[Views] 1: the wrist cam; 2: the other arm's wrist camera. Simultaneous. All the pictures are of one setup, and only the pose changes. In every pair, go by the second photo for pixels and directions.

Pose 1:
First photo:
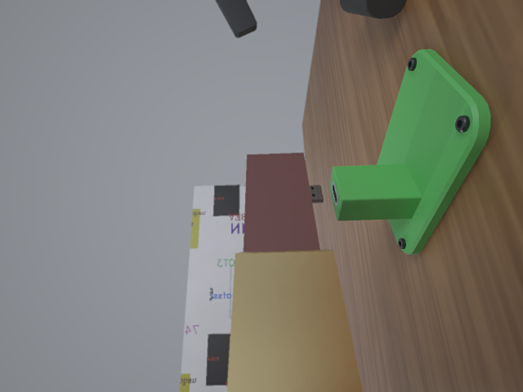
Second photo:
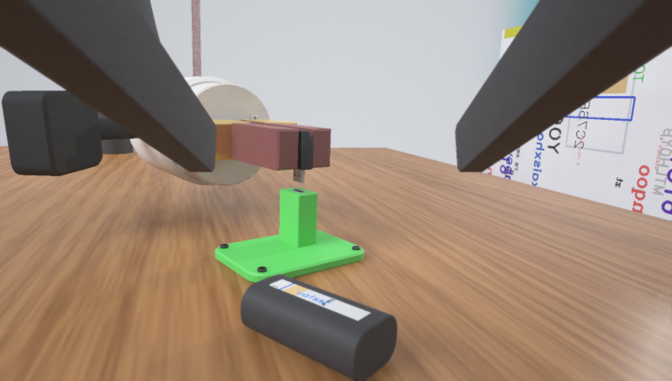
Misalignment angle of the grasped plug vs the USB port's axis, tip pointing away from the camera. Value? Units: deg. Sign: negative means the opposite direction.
0
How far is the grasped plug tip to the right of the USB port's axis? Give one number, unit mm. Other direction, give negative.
0.0
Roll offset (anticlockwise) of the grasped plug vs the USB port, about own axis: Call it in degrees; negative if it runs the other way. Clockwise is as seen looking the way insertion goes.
0
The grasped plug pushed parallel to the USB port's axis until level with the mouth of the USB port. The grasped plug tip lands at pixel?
(298, 190)
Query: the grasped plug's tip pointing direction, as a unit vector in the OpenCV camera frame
[-0.04, 0.98, 0.19]

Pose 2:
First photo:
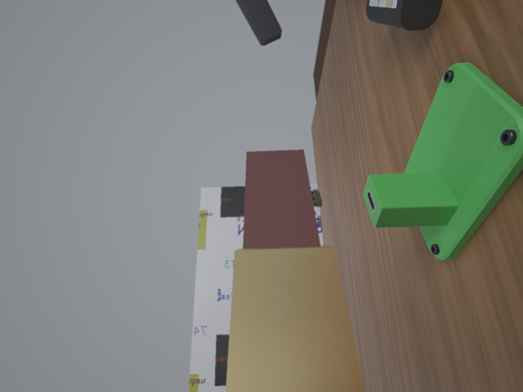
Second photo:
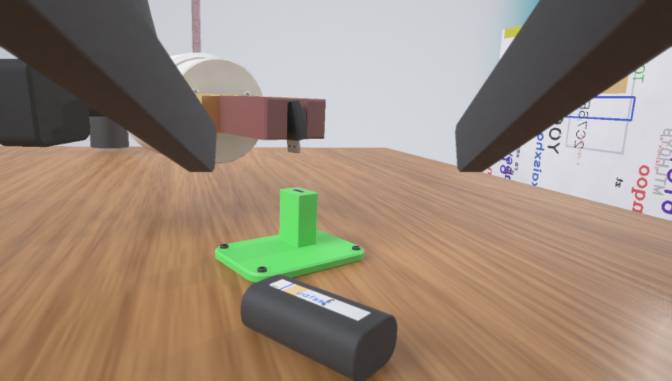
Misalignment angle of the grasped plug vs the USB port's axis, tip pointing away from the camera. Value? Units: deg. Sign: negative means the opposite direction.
6
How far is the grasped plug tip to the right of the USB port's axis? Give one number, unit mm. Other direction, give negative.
-2.5
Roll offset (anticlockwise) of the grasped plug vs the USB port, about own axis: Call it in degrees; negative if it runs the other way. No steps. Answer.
10
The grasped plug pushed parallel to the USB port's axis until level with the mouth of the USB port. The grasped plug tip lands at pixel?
(293, 191)
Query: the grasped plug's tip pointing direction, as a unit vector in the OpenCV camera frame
[0.08, 0.95, 0.31]

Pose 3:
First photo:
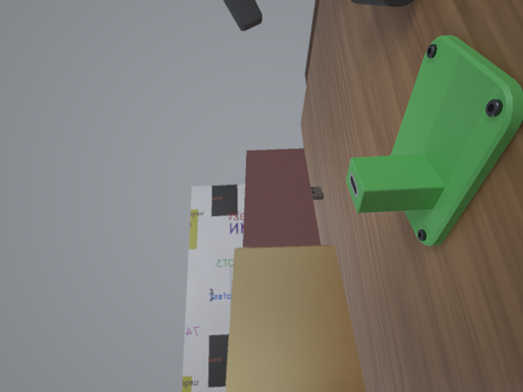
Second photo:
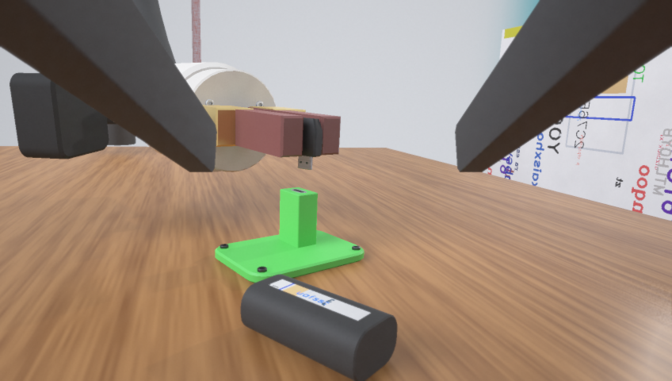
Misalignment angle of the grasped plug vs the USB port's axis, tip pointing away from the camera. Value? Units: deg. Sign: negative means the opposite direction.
0
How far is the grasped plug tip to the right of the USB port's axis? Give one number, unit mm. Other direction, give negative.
2.9
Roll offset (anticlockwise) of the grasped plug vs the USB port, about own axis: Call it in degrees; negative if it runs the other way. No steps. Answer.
21
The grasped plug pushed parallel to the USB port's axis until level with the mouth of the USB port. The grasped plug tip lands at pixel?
(304, 190)
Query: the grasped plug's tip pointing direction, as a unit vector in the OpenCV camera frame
[-0.07, 0.98, 0.19]
